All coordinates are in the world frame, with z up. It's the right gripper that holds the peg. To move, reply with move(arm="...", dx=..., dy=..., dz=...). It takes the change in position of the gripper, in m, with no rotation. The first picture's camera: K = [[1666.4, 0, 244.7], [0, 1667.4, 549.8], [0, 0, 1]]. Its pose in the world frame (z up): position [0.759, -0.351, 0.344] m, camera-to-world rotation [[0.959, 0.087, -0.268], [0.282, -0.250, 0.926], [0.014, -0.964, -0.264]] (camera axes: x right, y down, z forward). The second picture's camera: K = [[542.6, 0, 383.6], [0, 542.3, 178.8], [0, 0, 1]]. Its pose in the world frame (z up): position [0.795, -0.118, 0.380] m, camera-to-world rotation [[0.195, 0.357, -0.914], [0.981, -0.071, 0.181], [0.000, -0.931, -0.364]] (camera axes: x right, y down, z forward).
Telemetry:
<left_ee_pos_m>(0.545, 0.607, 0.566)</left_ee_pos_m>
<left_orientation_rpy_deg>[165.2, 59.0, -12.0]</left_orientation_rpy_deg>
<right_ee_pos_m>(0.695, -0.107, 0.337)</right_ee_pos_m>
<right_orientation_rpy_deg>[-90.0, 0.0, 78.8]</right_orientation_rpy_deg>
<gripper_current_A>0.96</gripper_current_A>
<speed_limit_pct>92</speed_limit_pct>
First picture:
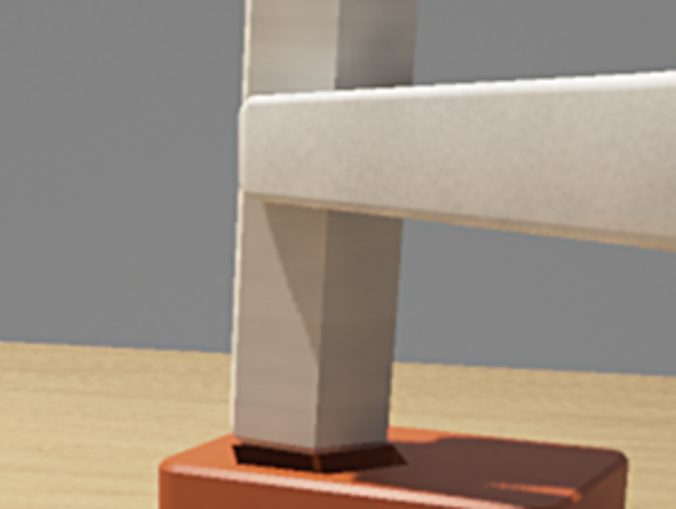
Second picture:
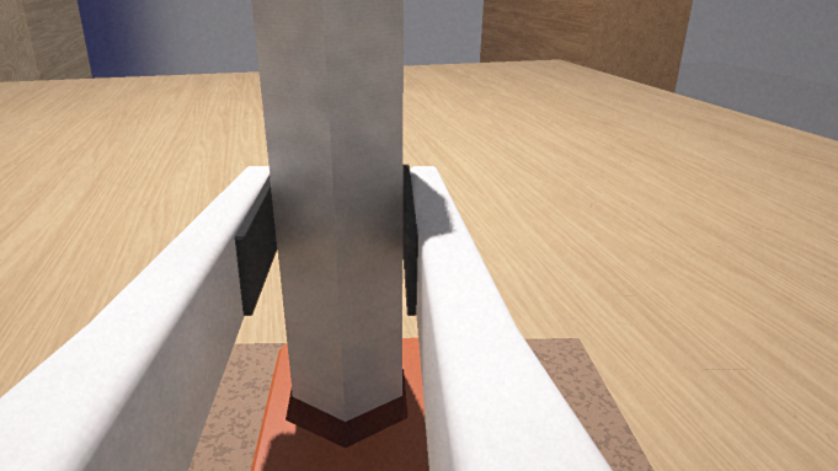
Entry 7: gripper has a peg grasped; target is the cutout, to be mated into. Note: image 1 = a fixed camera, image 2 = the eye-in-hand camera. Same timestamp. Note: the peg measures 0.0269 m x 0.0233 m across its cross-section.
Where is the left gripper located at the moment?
(0.545, 0.607, 0.566)

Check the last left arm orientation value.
[165.2, 59.0, -12.0]

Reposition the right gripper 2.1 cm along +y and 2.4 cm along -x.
move(arm="right", dx=-0.024, dy=0.021, dz=0.000)
